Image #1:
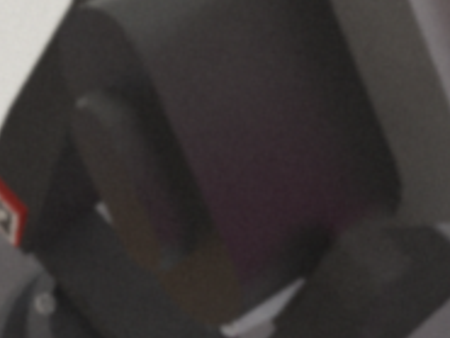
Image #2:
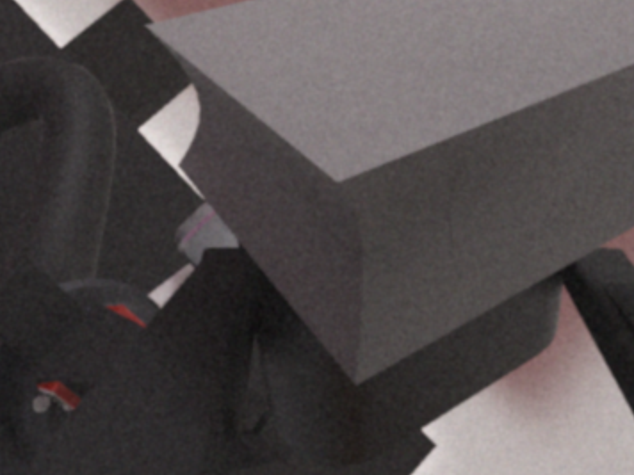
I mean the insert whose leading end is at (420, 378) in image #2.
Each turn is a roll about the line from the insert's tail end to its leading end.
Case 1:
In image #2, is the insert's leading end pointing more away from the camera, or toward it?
Away

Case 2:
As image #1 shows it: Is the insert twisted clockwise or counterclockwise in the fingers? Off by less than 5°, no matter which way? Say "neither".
Clockwise
